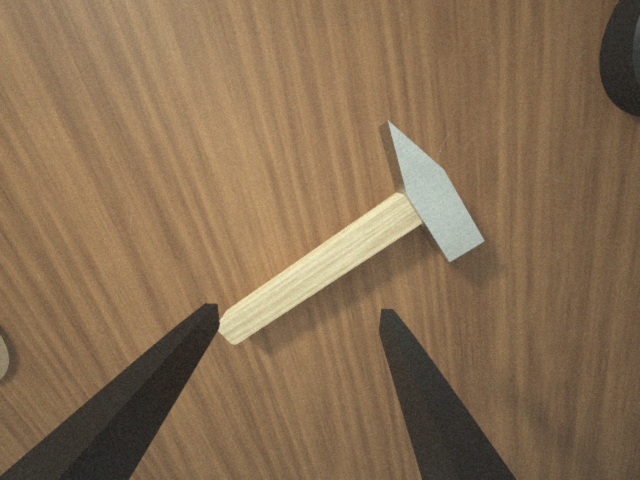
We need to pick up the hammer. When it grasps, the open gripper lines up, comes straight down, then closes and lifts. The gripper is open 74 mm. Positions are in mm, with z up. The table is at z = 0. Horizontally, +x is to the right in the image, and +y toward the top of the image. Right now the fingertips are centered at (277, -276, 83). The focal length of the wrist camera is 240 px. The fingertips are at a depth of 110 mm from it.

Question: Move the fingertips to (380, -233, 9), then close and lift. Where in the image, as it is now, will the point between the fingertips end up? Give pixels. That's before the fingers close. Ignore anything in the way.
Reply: (455, 201)

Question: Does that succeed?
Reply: No

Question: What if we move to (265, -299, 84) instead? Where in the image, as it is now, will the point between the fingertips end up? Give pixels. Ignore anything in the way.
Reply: (276, 358)

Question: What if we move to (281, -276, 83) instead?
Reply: (306, 316)

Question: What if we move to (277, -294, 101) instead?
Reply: (294, 379)

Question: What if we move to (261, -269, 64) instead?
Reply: (271, 284)

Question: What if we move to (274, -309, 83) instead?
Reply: (294, 374)

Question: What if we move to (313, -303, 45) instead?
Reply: (362, 318)

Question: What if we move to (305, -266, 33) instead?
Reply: (349, 257)

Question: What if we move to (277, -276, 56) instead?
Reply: (304, 287)
